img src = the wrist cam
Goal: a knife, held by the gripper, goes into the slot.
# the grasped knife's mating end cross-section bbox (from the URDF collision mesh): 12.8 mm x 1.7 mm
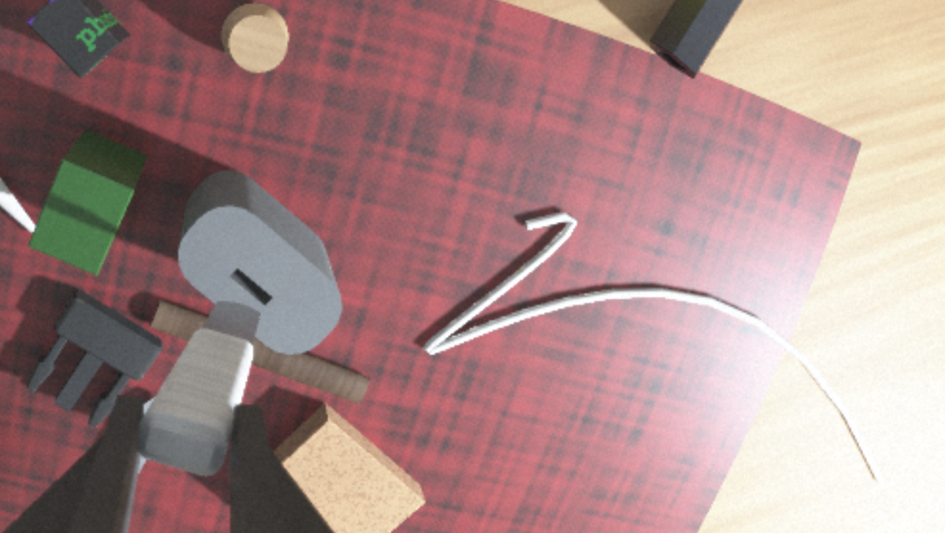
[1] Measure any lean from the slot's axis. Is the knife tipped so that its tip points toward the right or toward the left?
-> Its tip points toward the right.
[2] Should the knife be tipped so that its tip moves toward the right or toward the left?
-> Its tip should move toward the left.
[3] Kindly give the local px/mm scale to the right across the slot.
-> 3.2
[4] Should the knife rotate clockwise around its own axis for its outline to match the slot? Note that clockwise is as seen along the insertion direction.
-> Yes
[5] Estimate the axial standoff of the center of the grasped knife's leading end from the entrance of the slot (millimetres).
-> 20.8 mm
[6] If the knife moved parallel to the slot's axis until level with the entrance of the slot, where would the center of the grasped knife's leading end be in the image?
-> (239, 281)
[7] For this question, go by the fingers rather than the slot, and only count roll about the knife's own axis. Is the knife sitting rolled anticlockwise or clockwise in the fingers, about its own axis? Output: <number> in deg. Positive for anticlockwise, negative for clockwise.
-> -11
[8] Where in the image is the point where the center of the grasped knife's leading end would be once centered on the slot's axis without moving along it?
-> (252, 311)
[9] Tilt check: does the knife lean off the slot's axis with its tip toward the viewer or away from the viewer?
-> Away
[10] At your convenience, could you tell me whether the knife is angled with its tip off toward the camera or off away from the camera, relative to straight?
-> Away
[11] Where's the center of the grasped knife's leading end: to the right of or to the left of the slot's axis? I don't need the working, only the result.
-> Left
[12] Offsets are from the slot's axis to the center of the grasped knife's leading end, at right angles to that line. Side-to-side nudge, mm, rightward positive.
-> 3.5 mm
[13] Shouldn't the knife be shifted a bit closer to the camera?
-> No
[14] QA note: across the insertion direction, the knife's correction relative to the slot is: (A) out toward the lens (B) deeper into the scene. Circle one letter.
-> B
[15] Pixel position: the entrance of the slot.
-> (251, 287)
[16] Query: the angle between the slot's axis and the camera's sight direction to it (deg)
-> 20 degrees
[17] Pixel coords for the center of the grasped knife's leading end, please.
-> (240, 305)
